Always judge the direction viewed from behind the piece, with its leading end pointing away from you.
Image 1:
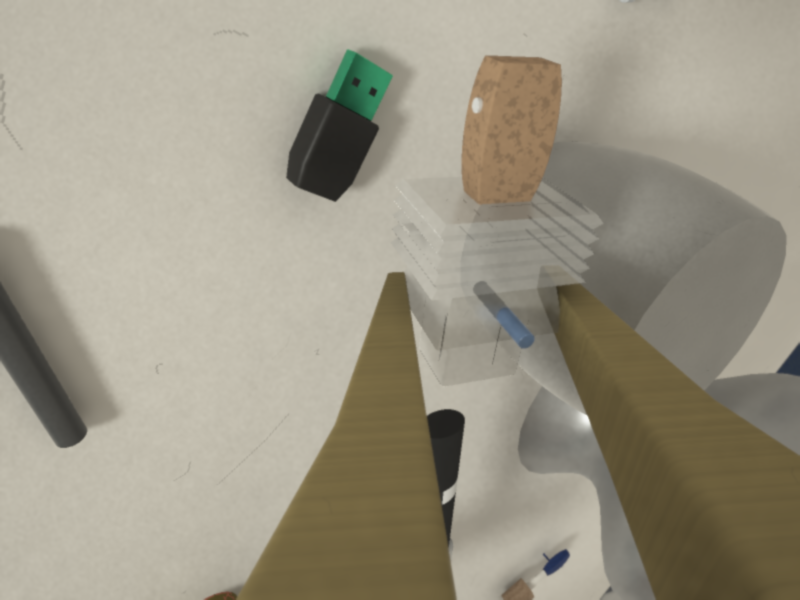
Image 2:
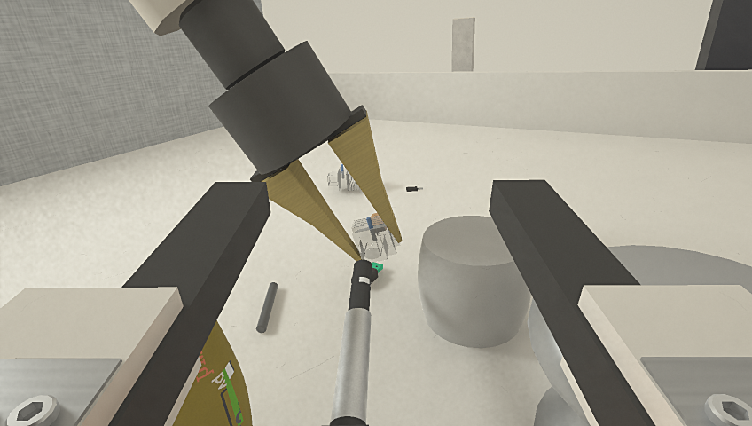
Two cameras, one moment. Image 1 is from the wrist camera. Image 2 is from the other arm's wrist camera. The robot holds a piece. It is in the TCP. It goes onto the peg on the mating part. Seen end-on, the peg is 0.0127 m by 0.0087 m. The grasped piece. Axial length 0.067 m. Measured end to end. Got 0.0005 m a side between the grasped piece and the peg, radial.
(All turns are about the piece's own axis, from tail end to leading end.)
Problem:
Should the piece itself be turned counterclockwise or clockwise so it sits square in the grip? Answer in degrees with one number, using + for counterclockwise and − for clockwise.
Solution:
-15.5
